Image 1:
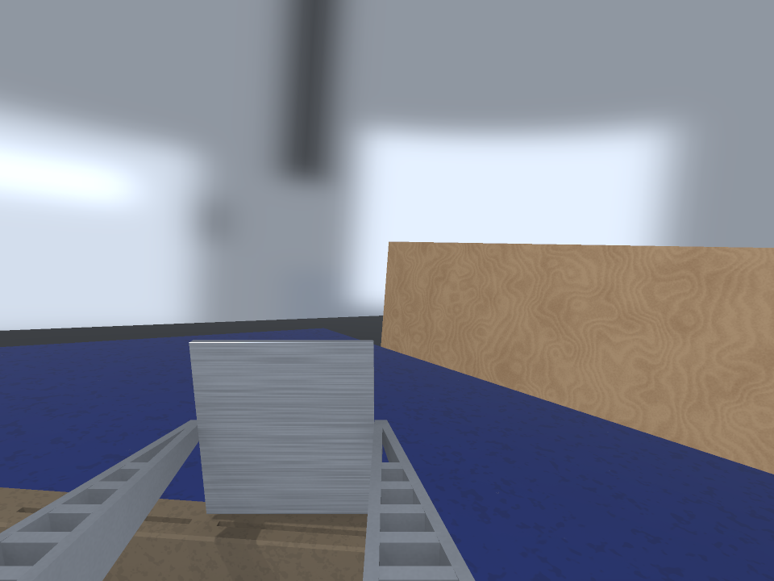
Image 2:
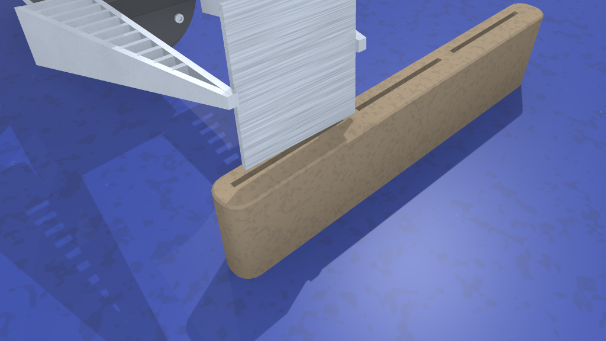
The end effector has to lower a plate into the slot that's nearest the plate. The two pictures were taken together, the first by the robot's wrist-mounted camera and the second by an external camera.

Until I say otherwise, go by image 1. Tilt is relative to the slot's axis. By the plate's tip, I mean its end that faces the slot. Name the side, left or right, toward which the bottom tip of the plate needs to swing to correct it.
left
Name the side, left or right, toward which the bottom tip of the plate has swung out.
right
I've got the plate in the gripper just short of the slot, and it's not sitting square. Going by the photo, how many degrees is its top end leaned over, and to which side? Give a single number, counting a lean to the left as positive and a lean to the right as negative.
6°
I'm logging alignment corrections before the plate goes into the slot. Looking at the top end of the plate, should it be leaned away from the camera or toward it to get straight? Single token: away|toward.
away
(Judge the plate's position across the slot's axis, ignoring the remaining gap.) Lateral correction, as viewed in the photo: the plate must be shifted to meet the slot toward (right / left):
Right
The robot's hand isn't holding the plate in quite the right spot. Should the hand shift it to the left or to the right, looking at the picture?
It should shift it to the right.
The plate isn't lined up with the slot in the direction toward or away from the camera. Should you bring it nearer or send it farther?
Nearer
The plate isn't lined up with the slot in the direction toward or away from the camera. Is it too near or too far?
Too far
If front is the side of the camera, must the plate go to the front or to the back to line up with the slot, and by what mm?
To the front, 3.0 mm.
